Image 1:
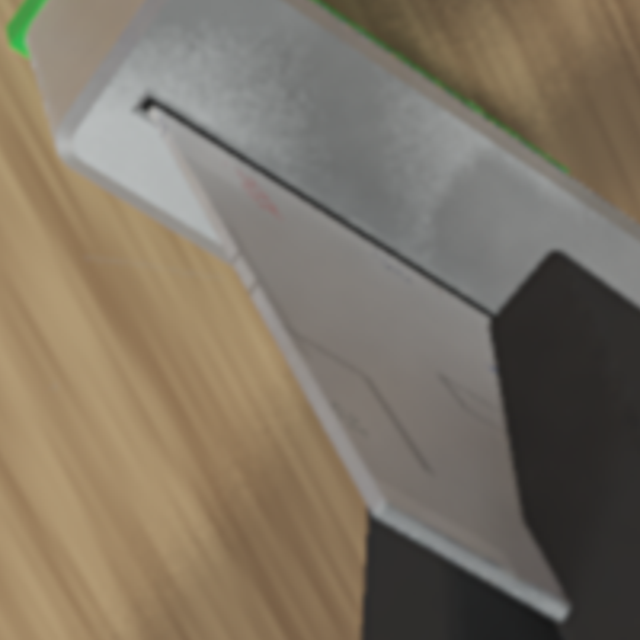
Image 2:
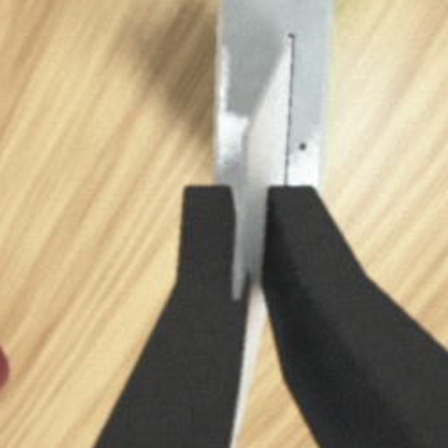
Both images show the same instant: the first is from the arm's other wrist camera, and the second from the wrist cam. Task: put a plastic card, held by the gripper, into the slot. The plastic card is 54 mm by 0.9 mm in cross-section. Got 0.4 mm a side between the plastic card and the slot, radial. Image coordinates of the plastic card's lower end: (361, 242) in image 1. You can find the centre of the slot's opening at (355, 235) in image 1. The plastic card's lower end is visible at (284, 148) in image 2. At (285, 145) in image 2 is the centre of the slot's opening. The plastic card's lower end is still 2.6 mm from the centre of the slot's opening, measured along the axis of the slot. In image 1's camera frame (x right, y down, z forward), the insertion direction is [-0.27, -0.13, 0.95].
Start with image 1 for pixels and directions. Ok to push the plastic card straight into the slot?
Yes. It's lined up and straight, so guide it straight in.
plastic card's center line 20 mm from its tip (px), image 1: (416, 307)
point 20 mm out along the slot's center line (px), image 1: (409, 299)
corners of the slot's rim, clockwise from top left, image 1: (154, 99), (547, 347), (539, 360), (145, 112)
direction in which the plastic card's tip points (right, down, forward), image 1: [-0.27, -0.13, 0.95]
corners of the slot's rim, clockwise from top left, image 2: (287, 37), (294, 37), (281, 245), (275, 244)
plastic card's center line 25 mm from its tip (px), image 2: (275, 182)
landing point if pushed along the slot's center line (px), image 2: (284, 145)
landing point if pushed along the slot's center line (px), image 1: (355, 235)
